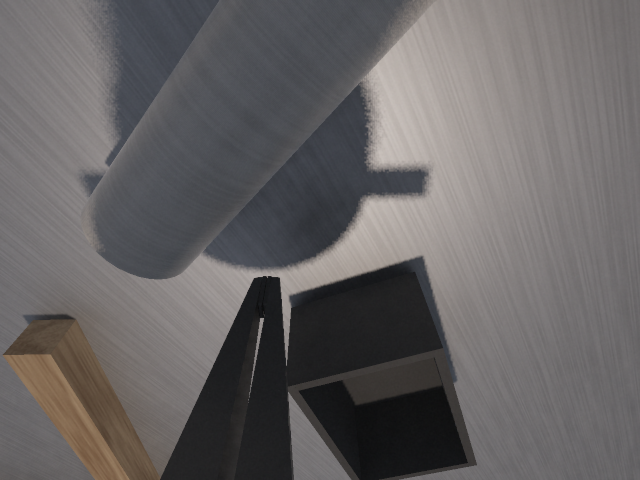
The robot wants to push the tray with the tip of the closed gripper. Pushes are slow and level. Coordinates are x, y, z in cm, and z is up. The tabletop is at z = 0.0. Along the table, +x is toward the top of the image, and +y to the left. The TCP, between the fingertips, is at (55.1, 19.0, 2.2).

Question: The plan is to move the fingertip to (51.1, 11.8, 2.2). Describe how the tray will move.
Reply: It slides, and turns clockwise by about 35° (seen from above).

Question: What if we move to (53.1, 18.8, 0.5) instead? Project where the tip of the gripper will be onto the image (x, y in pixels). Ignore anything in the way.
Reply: (280, 291)

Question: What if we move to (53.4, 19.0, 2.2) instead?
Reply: (271, 311)

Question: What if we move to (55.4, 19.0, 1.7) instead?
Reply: (268, 267)

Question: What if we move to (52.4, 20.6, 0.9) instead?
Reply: (243, 307)
